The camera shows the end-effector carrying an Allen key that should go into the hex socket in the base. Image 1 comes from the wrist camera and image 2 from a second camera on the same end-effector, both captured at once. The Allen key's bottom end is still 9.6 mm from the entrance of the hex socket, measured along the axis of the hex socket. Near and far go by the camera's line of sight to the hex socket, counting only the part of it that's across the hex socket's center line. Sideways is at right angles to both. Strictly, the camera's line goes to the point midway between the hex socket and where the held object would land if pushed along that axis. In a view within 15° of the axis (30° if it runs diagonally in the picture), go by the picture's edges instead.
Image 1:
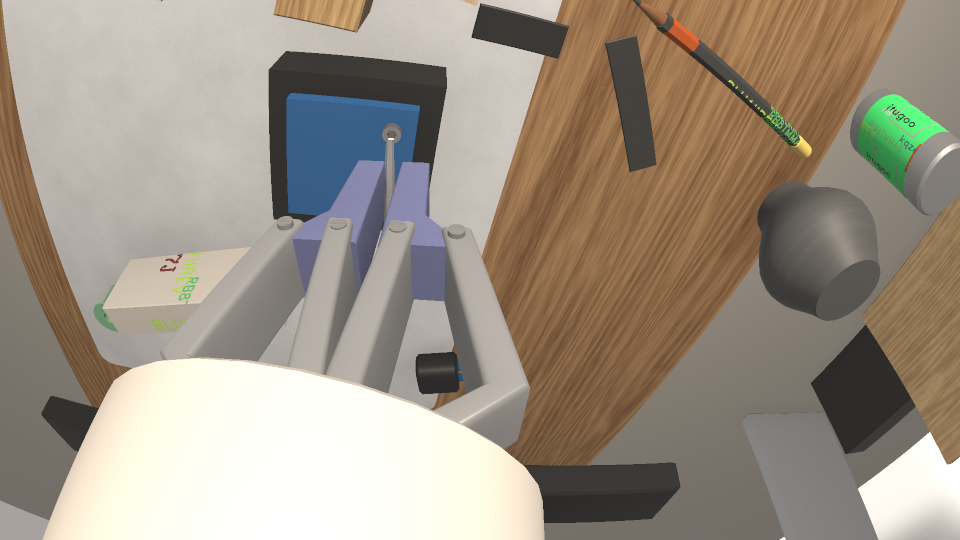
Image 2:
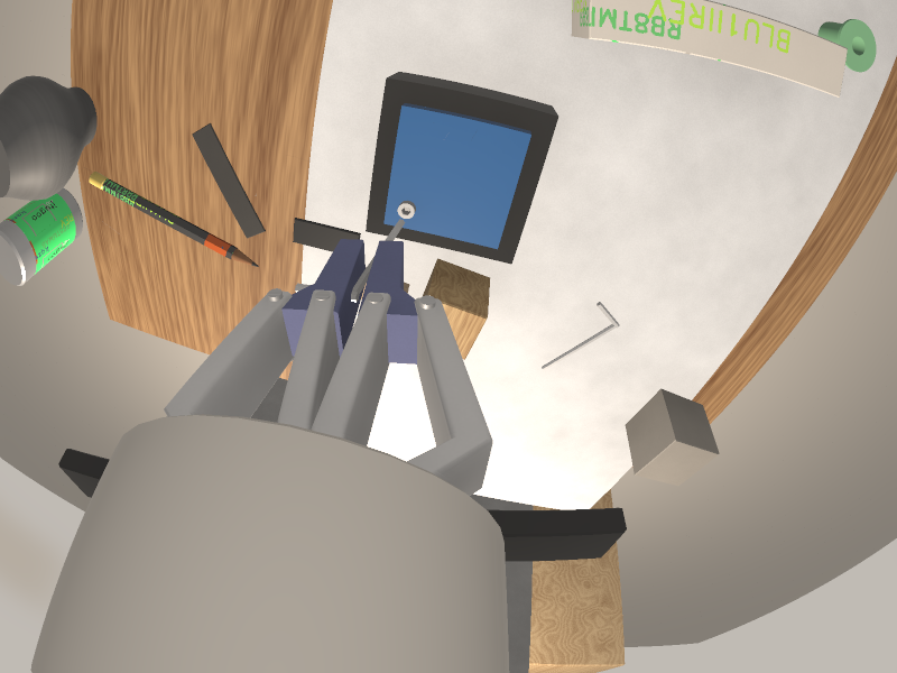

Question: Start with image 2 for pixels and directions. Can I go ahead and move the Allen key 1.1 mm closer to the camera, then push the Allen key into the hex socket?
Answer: Not yet. Tilt the Allen key's rear end 4° right, pivoting on its leading end. Twist it 8° clockwise, as seen from its rear end. Then make that move, and guide it straight in.
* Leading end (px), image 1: (389, 143)
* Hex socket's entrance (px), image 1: (391, 135)
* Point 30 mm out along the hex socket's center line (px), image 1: (384, 171)
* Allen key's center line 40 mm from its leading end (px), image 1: (389, 200)
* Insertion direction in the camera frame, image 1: [-0.07, -0.66, 0.74]
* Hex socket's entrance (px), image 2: (406, 211)
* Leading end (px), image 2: (401, 222)
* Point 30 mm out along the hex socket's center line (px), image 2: (391, 241)
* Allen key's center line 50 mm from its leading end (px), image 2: (362, 281)
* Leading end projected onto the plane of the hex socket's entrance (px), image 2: (405, 213)
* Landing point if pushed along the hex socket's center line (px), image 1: (391, 132)
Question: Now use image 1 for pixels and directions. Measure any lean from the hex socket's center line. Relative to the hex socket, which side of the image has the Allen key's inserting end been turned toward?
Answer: Left
